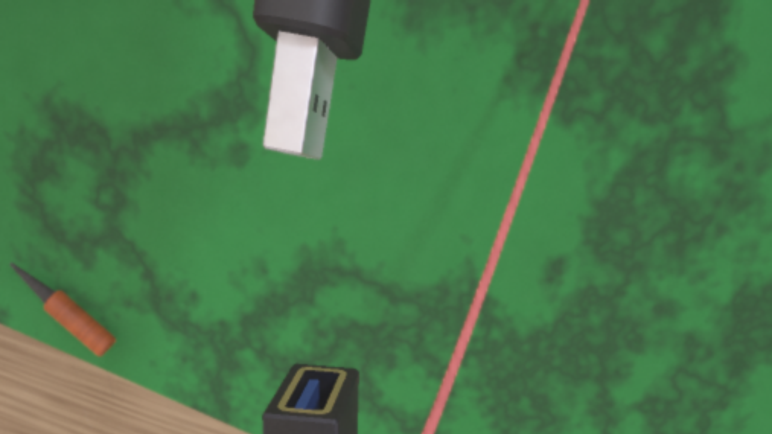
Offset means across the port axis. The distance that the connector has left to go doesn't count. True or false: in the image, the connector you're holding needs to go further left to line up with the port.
False

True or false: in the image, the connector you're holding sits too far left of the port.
True

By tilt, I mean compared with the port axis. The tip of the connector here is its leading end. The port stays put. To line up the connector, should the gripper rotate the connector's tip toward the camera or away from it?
Rotate the tip 9° away from the camera.

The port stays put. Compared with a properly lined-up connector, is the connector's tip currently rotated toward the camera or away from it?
The tip is rotated 9° toward the camera.

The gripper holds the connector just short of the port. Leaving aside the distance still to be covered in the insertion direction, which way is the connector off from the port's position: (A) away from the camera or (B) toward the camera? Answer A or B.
A

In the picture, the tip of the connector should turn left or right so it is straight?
right

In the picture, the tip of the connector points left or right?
left
